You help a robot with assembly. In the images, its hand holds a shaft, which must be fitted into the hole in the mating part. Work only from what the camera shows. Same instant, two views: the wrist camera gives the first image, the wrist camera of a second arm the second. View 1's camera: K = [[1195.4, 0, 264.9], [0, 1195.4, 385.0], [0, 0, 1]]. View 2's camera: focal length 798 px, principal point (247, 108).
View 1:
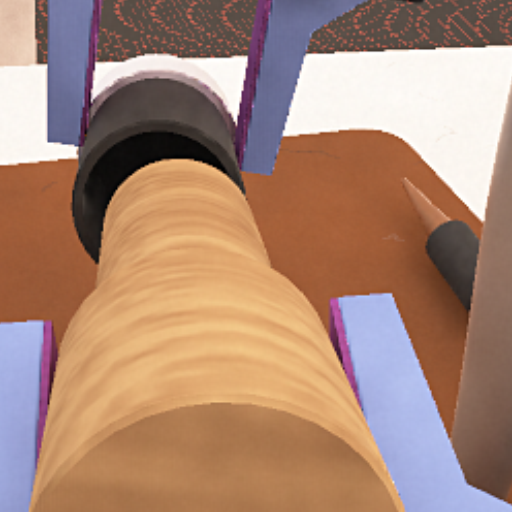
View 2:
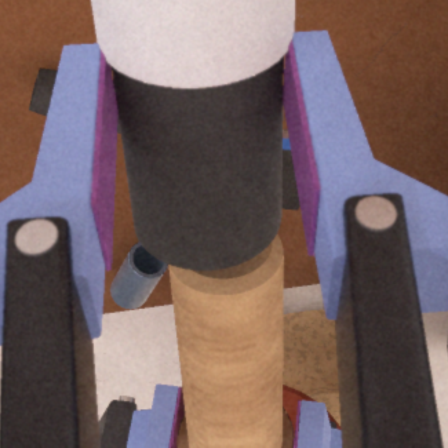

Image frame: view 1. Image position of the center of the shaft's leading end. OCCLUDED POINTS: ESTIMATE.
(178, 230)
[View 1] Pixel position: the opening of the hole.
(159, 207)
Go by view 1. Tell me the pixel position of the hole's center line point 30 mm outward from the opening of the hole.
(160, 269)
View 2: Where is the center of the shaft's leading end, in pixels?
(225, 243)
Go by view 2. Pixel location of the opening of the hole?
(207, 216)
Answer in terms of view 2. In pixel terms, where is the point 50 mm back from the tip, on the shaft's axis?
(234, 407)
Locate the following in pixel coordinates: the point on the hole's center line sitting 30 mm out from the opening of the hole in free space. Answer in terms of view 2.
(214, 323)
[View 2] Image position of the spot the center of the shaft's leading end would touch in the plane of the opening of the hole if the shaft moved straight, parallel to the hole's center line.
(223, 212)
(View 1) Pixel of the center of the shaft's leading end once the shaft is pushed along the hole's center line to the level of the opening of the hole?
(177, 215)
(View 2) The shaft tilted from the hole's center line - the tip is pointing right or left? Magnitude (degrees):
0 deg
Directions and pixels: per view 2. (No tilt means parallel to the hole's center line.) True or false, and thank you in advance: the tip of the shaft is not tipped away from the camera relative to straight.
False
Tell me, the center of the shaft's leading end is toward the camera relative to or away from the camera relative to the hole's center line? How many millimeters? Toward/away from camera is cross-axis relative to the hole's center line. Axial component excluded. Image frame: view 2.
away, 0.8 mm
